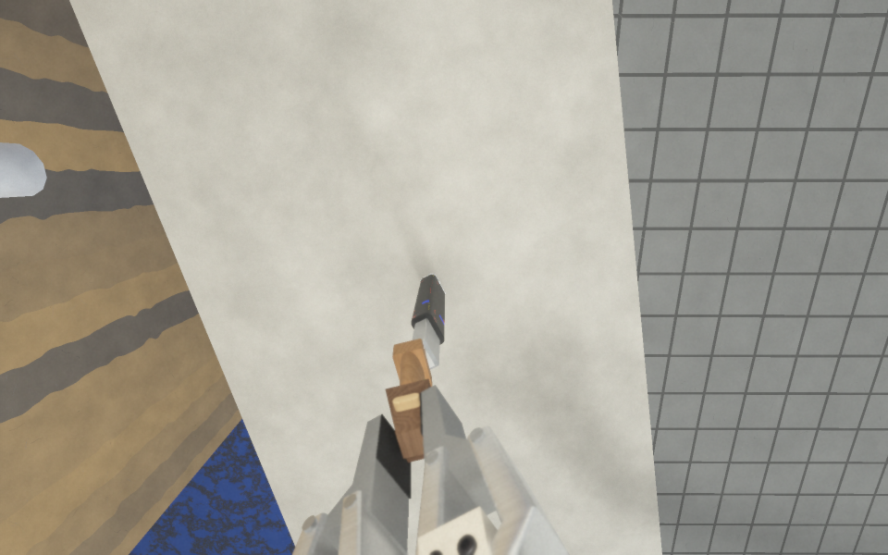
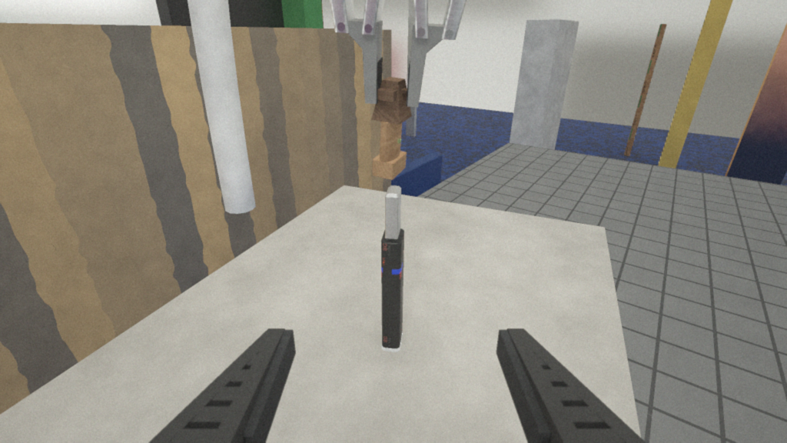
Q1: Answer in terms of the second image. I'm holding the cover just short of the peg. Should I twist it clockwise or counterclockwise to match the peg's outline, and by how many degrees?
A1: Counterclockwise, 15 degrees.

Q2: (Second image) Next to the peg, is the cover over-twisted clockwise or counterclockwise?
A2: clockwise

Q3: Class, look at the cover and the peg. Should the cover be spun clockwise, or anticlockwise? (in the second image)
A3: anticlockwise

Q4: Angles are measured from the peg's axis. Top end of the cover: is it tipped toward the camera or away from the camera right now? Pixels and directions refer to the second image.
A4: toward

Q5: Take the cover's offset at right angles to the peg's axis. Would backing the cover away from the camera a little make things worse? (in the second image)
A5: Yes

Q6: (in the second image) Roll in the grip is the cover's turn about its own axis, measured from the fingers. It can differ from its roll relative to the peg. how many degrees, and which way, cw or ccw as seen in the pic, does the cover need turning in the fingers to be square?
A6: 17° ccw

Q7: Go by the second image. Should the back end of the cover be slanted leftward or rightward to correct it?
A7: It should be slanted leftward.

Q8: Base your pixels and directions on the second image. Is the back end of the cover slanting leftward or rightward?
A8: It slants rightward.

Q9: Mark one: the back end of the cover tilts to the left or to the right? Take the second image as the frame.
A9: right

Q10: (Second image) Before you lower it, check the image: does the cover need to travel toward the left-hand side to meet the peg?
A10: No
